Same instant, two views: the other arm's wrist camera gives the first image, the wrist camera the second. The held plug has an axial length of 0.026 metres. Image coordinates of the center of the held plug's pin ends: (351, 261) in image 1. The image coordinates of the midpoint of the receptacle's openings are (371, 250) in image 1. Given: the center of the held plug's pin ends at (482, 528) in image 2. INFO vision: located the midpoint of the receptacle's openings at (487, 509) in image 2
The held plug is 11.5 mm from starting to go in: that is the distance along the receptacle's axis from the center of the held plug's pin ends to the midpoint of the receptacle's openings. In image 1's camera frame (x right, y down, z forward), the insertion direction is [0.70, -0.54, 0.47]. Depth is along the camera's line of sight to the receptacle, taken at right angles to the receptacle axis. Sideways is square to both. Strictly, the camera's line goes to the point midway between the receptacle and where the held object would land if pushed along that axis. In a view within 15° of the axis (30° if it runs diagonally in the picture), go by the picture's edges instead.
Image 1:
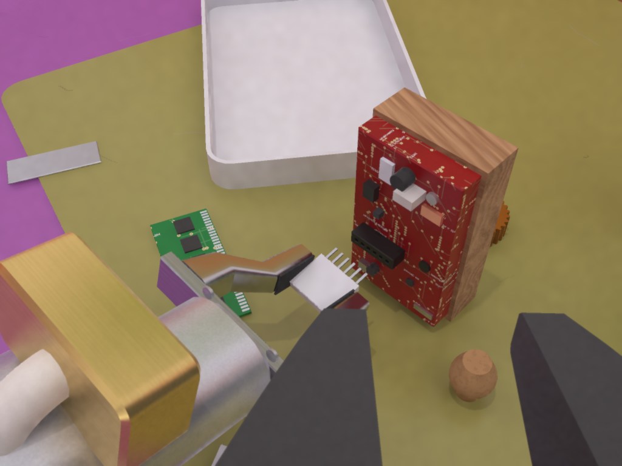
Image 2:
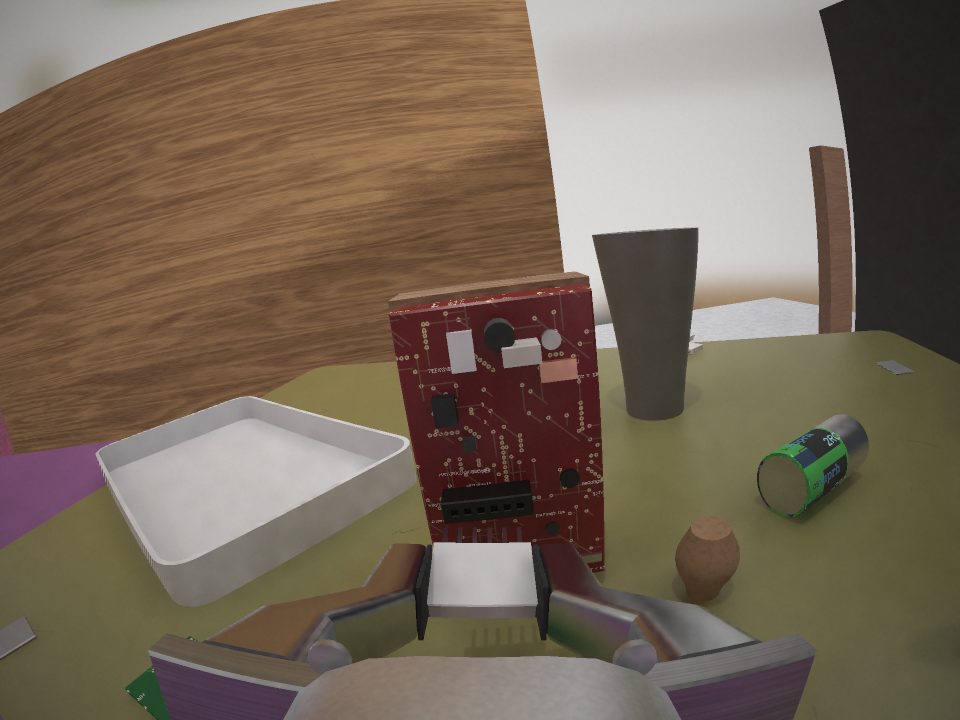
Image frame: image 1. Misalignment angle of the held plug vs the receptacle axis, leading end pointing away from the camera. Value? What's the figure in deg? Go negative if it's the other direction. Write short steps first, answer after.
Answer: If it were straight, the held plug would be seen about 61° from end-on
It's seen about 68° from end-on
Its tail end leans 68 - 61 = 7° away from the camera, so its leading end points toward the camera
So: -7

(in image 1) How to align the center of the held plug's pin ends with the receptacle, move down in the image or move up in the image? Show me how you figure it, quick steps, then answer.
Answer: Leading end at (351, 261), receptacle at (371, 250)
Gap along the axis ≈ 11.5 mm
Pushed straight in, it lands at (369, 246)
Its miss has a component of 4.3 px up in the image
Scale that way ≈ 2.3 px/mm
Offset = 4.3 / 2.3 = 1.9 mm
So: Down

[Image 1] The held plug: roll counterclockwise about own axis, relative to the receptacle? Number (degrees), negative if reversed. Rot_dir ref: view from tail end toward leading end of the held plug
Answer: -7

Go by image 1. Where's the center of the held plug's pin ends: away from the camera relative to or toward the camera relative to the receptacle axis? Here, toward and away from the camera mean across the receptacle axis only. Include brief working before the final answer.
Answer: Image 1: leading end at (351, 261), receptacle at (371, 250)
Image 2: leading end at (482, 528), receptacle at (487, 509)
Let g be the gap along the axis, d the offset away from image 1's camera, and s the offset downward in image 1
s ≈ -1.9 mm
In image 1 it looks 9.3 mm out along the axis: 0.86 g + 0.52 d = 9.3
In image 2 it looks 4.6 mm out along the axis: 0.53 g + 0.79 d + 0.31 s = 4.6
Solving: g = 11.5 mm, d = -1.2 mm
So: Toward
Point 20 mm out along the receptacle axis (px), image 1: (339, 276)
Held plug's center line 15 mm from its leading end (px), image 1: (327, 283)
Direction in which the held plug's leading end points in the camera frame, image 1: [0.71, -0.61, 0.35]
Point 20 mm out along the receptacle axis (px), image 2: (488, 555)
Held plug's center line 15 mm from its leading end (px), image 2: (482, 573)
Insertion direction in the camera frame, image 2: [0.00, -0.23, 0.97]
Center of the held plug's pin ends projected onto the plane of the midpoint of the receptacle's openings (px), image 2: (482, 504)

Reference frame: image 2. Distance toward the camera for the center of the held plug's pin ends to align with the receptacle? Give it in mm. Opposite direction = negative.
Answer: -1.7

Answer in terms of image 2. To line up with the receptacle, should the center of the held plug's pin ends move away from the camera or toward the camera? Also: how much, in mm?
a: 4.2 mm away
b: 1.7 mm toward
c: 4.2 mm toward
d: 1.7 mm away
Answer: d

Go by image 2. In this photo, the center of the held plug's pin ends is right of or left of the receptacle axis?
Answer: Left

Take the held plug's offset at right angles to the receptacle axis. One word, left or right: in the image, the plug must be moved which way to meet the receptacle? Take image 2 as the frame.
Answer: right
